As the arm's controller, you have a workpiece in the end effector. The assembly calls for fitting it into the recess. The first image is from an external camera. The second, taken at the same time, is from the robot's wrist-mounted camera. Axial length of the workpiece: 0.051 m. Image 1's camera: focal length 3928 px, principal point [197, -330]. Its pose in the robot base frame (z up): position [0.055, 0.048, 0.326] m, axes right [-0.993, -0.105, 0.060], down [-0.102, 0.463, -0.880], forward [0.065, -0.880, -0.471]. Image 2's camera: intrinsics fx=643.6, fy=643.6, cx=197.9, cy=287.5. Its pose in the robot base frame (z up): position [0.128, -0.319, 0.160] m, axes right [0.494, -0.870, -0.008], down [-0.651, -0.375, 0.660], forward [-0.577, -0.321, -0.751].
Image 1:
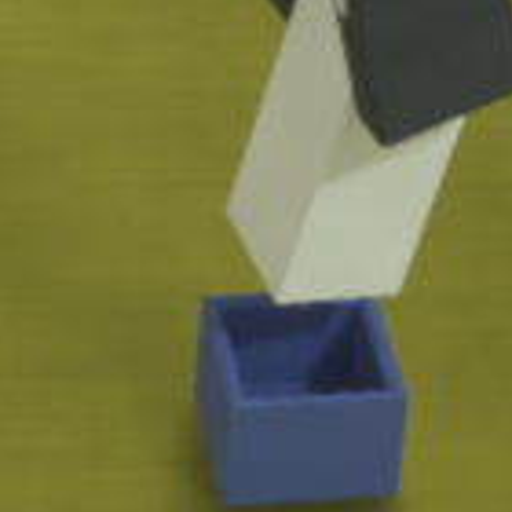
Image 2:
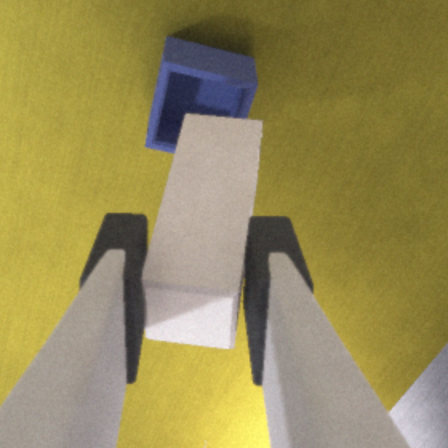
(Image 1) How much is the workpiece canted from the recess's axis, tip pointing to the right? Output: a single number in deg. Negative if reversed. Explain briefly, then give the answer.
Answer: Tip at [309, 257]
20 mm back along its center line: [351, 138]
If it were straight, that would be at [321, 127]
The difference has a component of 31.5 px to the right
At about 7.99 px/mm, that's 31.5 / 7.99 = 3.9 mm
Its tail end leans asin(3.9 / 20) = 11° that way, so its tip points to the left
So: -11
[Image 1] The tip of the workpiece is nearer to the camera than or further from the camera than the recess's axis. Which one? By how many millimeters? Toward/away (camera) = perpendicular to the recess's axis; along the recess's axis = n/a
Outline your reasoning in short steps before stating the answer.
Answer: Image 1: tip at [309, 257], recess at [303, 345]
Image 2: tip at [223, 146], recess at [199, 116]
Let g be the gap along the axis, d the offset away from image 1's camera, and s the offset to the right in image 1
s ≈ -0.2 mm
In image 1 it looks 11.2 mm out along the axis: 0.79 g + 0.61 d = 11.2
In image 2 it looks 5.6 mm across the axis (right is positive): 0.89 d - 0.46 s = 5.6
Solving: g = 9.4 mm, d = 6.2 mm
So: further, 6.2 mm
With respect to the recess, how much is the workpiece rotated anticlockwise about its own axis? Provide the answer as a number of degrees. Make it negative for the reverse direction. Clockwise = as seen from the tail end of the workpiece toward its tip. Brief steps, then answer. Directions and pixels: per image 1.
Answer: Across its tip, its midline runs from [255, 261] to [362, 253]
Matched to the recess, that would run from [251, 251] to [366, 262]
So it's rolled about 13° anticlockwise
So: +13
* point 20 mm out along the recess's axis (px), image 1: [314, 218]
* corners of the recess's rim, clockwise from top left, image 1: [220, 305], [359, 297], [388, 387], [245, 395]
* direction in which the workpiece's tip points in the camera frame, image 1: [-0.25, 0.82, 0.52]
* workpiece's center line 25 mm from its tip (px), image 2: [208, 219]
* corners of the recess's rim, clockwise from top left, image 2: [170, 72], [246, 90], [225, 157], [154, 141]
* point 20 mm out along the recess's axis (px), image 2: [198, 158]
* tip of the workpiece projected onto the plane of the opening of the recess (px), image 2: [222, 127]
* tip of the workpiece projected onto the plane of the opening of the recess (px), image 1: [304, 315]
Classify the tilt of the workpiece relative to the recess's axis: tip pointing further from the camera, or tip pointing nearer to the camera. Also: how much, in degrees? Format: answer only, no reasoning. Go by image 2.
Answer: nearer, 8°
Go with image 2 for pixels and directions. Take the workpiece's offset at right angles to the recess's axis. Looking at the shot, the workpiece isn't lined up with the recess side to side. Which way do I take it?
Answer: Left
